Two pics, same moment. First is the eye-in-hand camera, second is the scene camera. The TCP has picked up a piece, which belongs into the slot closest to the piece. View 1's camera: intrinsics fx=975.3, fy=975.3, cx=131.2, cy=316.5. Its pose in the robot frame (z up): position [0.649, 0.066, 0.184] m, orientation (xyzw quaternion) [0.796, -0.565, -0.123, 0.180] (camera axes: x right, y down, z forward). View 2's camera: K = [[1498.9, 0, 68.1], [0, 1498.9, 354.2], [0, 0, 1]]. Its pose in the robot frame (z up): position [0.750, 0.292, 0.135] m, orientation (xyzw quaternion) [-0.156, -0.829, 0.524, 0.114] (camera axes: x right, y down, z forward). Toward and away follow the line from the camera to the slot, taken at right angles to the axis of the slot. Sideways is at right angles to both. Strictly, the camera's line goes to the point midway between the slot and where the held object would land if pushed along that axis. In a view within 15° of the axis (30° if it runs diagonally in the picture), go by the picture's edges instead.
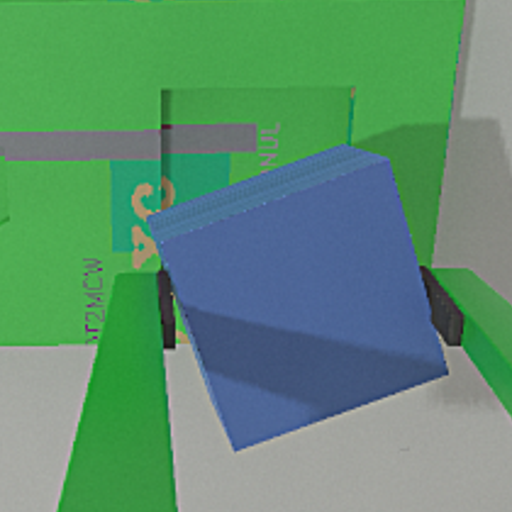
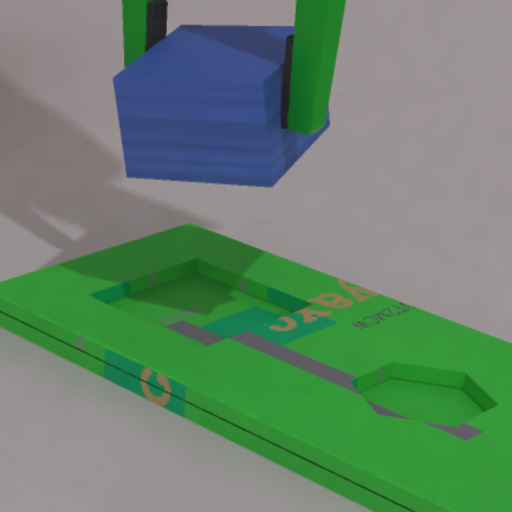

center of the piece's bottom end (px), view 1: [274, 275]
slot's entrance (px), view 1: [254, 181]
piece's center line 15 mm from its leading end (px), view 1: [296, 298]
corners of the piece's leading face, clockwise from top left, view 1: [145, 216], [342, 143], [397, 332], [210, 400]
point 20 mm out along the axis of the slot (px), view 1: [268, 216]
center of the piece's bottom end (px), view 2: [229, 151]
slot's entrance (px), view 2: [200, 299]
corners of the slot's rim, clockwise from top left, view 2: [86, 295], [196, 258], [314, 304], [204, 347]
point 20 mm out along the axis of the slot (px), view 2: [206, 213]
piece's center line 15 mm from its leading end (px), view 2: [222, 84]
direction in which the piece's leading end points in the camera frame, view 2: [0.15, 0.87, 0.48]
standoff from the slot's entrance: 32.8 mm
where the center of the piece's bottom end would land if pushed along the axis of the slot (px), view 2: [219, 294]
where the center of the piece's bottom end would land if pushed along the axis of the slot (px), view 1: [250, 209]
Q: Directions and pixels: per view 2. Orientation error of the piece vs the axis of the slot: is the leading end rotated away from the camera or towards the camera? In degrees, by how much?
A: 5° away
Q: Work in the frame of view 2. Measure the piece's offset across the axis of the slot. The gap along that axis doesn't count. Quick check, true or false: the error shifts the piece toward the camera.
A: False
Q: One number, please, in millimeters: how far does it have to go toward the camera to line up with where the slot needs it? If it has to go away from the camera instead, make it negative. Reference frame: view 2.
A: +3.8 mm
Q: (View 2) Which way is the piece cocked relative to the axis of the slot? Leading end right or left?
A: right
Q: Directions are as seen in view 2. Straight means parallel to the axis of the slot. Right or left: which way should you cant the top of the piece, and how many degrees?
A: Right, 10 degrees
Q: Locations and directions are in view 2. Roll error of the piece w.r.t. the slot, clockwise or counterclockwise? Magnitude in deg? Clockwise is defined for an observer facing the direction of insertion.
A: 19° counterclockwise
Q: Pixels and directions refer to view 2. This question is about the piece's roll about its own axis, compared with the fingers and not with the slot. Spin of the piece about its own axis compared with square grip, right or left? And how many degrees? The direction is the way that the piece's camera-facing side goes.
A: 19° right
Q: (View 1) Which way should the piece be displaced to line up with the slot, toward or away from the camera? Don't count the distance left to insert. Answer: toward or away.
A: toward
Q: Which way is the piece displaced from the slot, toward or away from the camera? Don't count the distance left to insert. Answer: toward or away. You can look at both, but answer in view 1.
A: away
